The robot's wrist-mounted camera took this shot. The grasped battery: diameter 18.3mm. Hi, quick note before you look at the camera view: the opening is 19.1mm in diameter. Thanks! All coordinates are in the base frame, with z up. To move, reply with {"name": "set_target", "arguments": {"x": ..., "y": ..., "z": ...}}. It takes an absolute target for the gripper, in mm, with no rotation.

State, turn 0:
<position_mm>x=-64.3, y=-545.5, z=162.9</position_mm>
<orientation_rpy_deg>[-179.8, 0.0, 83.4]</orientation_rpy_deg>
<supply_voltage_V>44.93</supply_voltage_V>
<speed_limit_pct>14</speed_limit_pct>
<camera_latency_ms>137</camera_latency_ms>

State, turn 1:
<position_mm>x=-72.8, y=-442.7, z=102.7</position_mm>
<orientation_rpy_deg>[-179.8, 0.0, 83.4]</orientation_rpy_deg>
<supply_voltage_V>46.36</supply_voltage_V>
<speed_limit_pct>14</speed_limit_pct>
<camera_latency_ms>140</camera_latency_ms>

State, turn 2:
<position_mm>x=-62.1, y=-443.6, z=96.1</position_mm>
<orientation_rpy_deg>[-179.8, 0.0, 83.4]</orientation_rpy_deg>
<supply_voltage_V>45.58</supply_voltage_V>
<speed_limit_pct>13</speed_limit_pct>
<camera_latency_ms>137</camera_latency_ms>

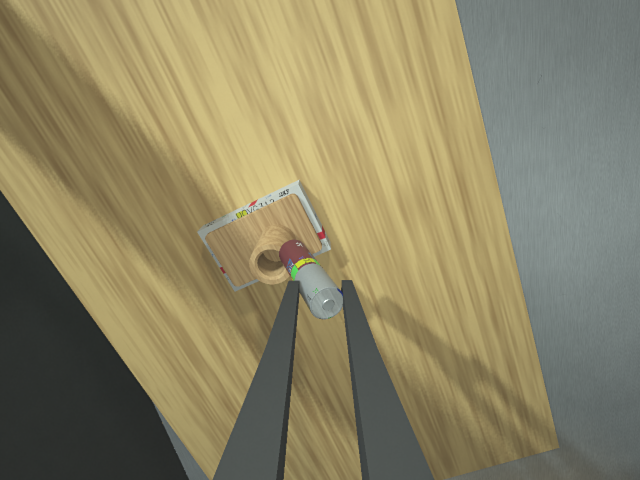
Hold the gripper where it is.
{"name": "set_target", "arguments": {"x": -62.1, "y": -443.6, "z": 96.1}}

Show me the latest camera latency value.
137 ms

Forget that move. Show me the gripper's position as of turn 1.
x=-72.8, y=-442.7, z=102.7
